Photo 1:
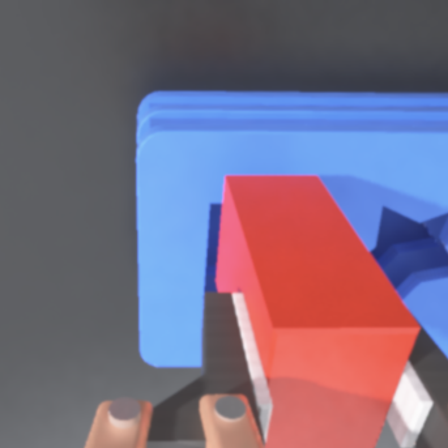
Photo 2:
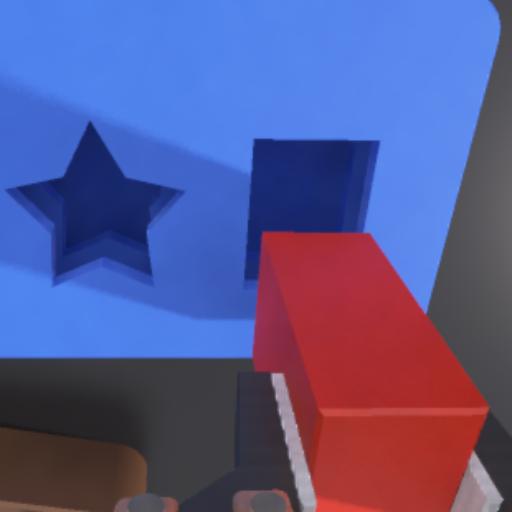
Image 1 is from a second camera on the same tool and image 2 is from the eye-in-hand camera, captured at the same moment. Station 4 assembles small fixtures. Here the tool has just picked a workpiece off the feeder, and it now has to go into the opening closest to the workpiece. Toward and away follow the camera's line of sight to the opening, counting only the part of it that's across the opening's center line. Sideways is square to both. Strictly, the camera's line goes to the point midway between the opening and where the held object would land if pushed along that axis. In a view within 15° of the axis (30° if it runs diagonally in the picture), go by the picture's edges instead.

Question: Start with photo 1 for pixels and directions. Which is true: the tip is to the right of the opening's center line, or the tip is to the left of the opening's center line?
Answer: Right
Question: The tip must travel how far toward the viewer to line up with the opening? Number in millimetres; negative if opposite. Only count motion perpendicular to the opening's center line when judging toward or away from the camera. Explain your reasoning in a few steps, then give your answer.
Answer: Photo 1: tip at (263, 230), opening at (251, 257)
Photo 2: tip at (306, 296), opening at (307, 220)
Let g be the gap along the axis, d the offset away from photo 1's camera, and s the offset to the right in photo 1
s ≈ 5.5 mm
In photo 1 it looks -5.9 mm out along the axis: 0.54 g + 0.84 d - 0.03 s = -5.9
In photo 2 it looks 14.8 mm out along the axis: 0.39 g - 0.91 d - 0.14 s = 14.8
Solving: g = 9.6 mm, d = -13.0 mm
Answer: -13.0
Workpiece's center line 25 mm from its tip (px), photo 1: (283, 282)
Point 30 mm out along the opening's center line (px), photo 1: (271, 320)
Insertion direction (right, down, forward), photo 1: [-0.04, -0.60, 0.80]
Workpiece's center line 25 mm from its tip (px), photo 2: (329, 356)
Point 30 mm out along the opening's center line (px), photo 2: (335, 278)
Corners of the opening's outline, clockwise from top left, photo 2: (253, 138), (380, 140), (352, 290), (243, 290)
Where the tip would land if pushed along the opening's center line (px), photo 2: (299, 278)
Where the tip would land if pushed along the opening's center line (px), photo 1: (257, 213)
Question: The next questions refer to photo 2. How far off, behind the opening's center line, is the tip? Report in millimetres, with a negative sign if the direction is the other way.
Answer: 12.4
